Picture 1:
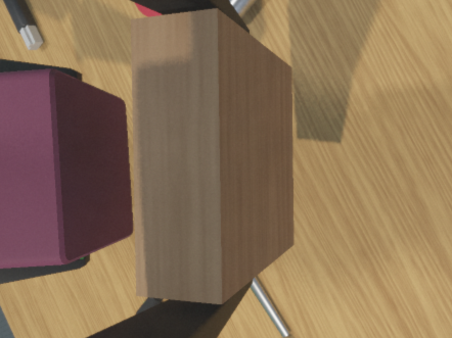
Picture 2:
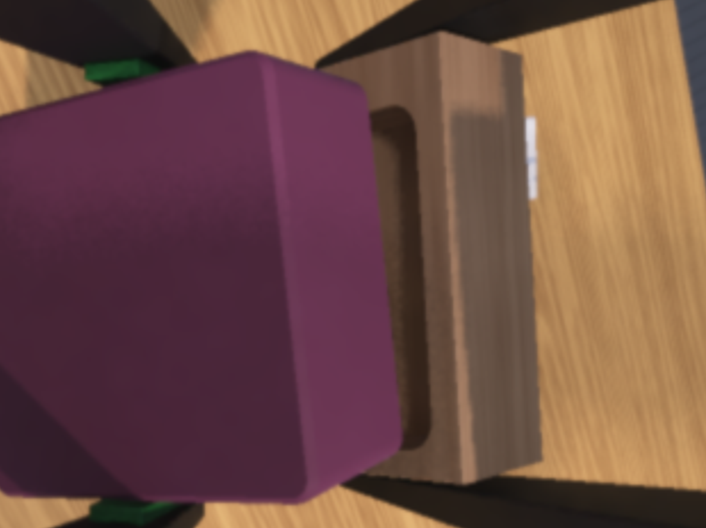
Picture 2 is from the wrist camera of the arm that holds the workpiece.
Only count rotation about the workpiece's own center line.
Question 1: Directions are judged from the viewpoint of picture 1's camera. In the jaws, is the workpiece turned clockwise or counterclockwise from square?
clockwise
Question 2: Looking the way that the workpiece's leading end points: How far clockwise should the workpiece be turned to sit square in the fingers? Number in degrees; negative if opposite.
5.1
